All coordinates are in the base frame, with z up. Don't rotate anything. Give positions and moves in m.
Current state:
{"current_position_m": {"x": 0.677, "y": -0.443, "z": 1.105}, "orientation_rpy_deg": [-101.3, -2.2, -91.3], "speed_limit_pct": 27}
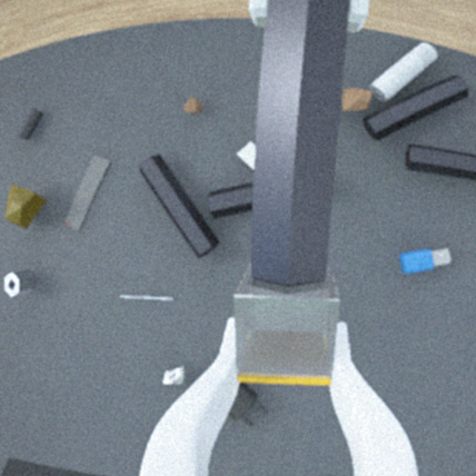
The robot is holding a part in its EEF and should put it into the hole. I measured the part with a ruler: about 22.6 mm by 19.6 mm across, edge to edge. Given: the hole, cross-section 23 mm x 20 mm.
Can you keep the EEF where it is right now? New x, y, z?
{"x": 0.677, "y": -0.443, "z": 1.105}
